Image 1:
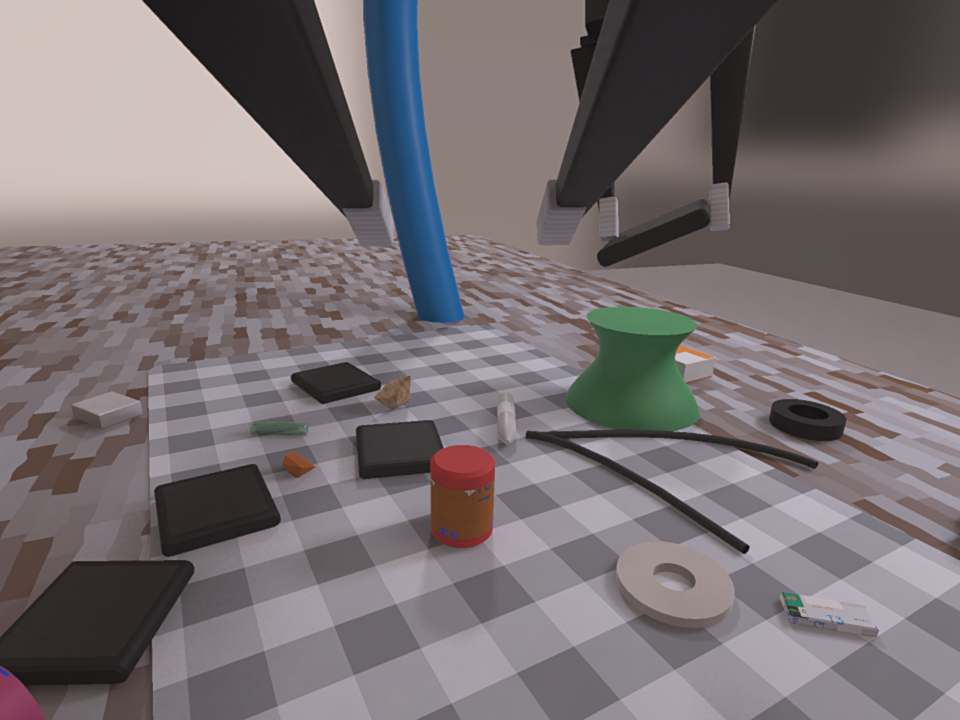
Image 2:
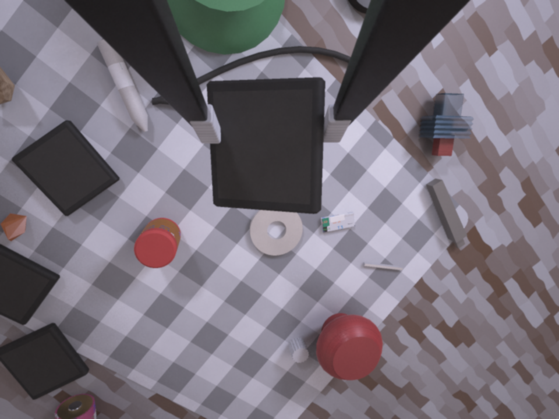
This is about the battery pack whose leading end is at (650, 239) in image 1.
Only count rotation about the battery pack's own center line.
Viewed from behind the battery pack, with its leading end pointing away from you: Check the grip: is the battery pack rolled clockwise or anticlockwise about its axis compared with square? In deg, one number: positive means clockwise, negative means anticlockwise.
18
